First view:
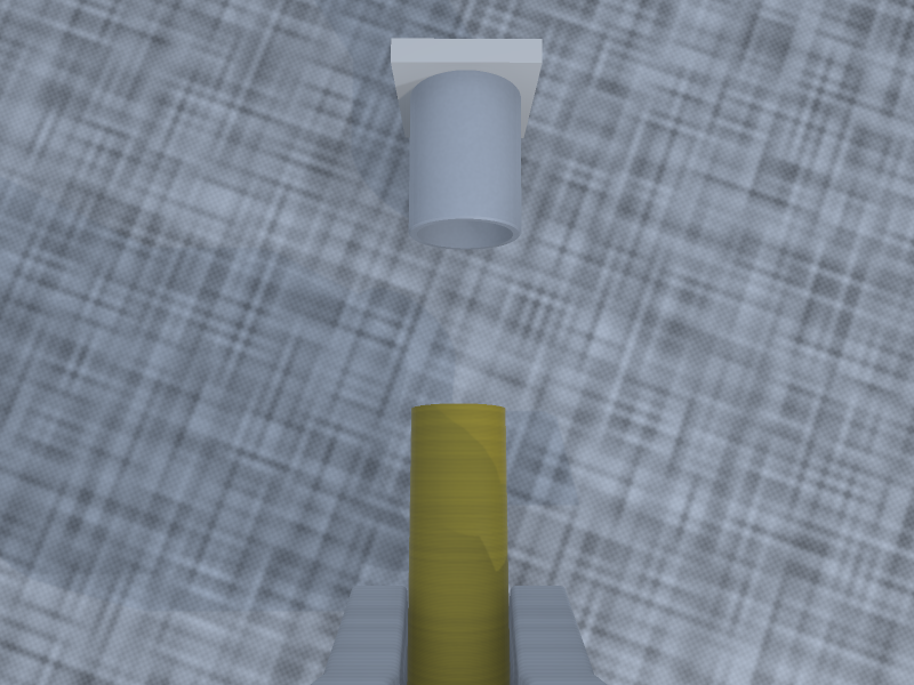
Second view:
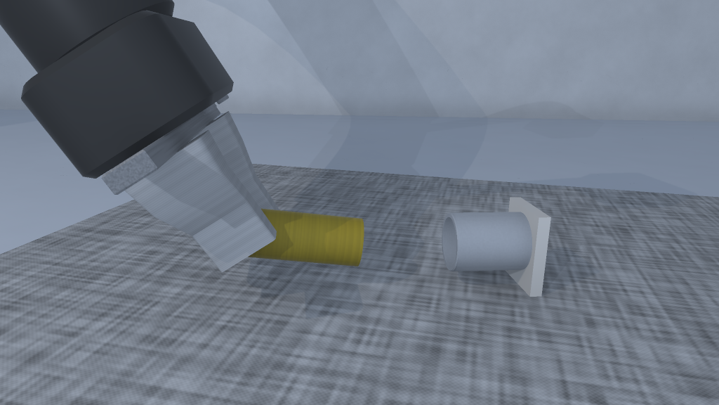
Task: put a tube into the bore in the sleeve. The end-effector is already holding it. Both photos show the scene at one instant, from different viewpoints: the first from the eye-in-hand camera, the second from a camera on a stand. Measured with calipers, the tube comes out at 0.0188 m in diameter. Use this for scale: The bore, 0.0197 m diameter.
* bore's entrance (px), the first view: (464,235)
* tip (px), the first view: (458,409)
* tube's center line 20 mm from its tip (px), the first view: (458,512)
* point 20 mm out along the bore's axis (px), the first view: (464,332)
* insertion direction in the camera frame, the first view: [0.01, -1.00, 0.10]
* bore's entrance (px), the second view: (449,242)
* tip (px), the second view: (359,242)
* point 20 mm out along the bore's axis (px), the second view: (399,242)
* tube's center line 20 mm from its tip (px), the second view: (308,237)
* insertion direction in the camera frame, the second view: [0.99, -0.01, 0.11]
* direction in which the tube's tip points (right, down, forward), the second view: [0.98, 0.10, 0.14]
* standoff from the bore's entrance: 35.5 mm
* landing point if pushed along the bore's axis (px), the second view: (448,240)
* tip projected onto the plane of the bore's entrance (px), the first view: (459,235)

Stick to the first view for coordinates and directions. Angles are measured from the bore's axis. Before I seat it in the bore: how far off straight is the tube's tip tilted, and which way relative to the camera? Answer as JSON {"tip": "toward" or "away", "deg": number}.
{"tip": "away", "deg": 7}

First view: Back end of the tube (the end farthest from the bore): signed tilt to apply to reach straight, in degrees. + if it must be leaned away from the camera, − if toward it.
7°

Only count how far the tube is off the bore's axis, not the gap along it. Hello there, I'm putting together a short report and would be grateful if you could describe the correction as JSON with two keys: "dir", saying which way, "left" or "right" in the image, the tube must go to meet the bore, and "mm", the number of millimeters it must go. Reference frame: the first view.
{"dir": "right", "mm": 1.2}

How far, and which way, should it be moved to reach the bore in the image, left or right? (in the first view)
1.2 mm right

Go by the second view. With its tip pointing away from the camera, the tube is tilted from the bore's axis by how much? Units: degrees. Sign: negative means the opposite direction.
3

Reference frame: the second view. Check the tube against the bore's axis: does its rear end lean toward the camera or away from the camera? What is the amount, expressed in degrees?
toward, 3°
